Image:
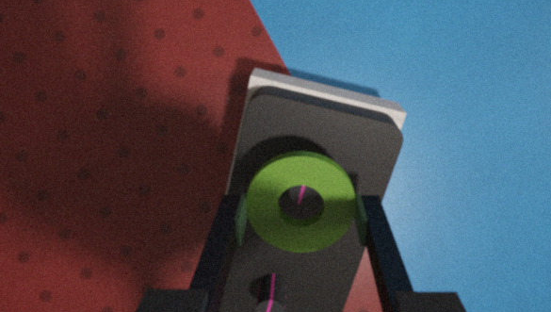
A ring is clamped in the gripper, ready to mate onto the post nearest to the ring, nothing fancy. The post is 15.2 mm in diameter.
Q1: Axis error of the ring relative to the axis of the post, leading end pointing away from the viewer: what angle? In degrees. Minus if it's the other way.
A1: 0

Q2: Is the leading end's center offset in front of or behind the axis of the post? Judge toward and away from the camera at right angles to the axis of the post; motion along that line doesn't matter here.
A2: Behind

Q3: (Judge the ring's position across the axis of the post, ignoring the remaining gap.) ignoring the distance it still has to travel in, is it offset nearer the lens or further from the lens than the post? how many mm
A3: further from the lens, 3.7 mm
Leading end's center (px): [300, 199]
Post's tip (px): [304, 191]
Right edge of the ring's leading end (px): [354, 199]
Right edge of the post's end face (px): [321, 191]
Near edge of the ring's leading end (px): [300, 150]
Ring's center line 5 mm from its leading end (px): [300, 205]
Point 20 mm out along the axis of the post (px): [305, 216]
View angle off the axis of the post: 31°
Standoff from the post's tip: 1.2 mm
